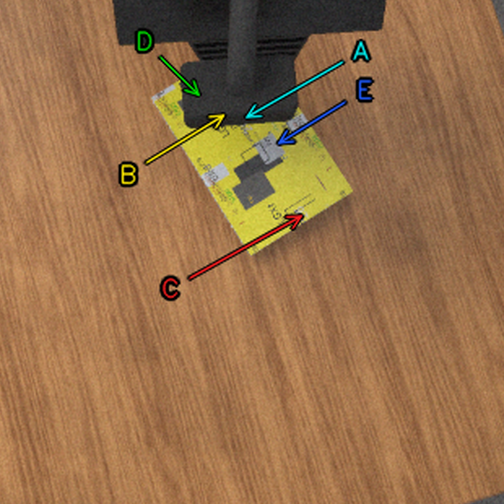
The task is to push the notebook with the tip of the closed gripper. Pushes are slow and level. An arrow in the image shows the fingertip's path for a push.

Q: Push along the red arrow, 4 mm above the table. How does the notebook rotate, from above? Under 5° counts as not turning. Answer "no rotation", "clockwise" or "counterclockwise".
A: counterclockwise
